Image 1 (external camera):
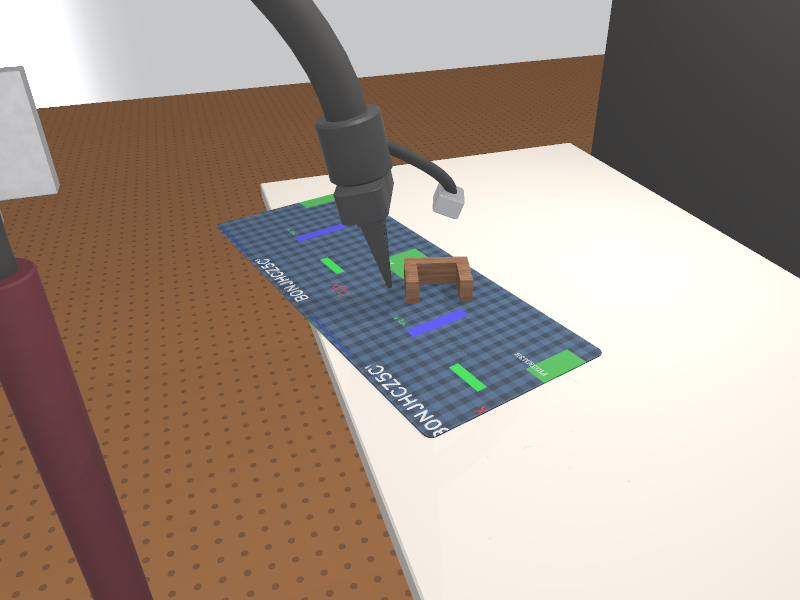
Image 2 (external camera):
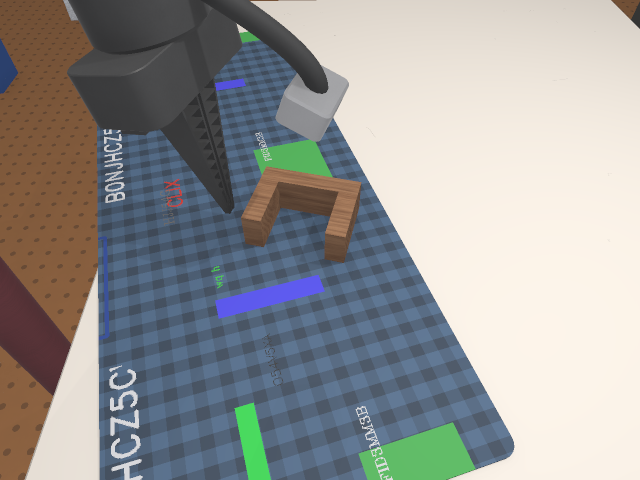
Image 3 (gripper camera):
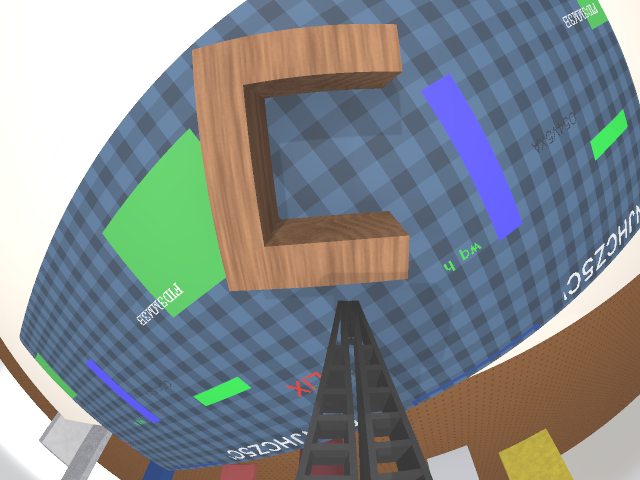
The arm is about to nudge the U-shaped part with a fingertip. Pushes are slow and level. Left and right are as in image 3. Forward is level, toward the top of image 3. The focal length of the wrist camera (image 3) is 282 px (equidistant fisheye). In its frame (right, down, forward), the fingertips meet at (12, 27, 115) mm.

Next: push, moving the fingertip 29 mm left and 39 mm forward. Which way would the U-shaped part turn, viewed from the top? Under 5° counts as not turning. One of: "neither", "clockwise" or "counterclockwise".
clockwise

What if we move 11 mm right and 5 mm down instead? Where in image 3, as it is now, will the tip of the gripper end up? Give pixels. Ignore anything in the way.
(372, 298)

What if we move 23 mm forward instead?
(350, 252)

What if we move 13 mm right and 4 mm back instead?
(376, 311)
